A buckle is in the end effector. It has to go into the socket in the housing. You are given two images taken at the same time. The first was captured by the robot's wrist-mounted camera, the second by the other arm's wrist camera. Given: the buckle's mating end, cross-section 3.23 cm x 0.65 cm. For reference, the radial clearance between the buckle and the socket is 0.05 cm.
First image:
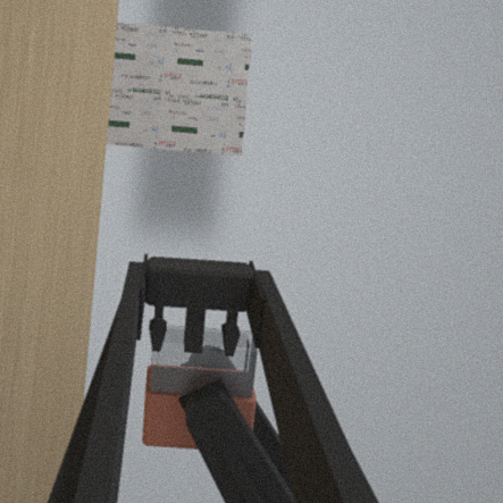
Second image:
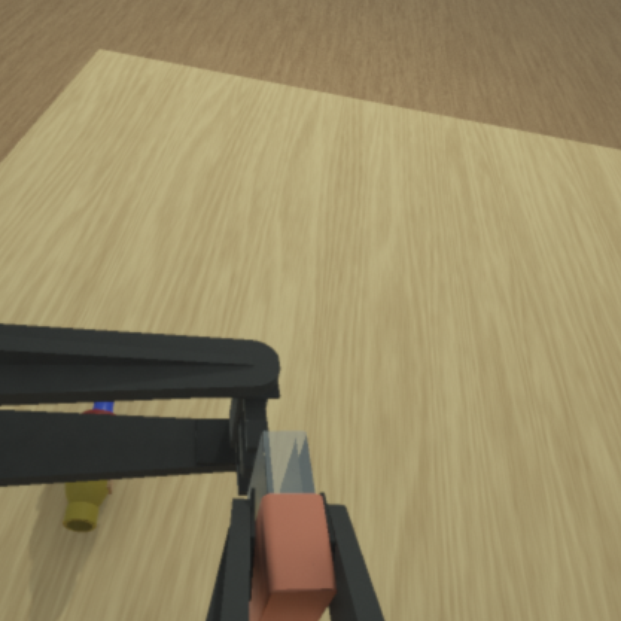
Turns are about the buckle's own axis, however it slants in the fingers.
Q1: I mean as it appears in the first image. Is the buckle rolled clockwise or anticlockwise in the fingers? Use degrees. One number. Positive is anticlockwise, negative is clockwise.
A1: 0

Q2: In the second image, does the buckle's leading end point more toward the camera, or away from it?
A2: toward
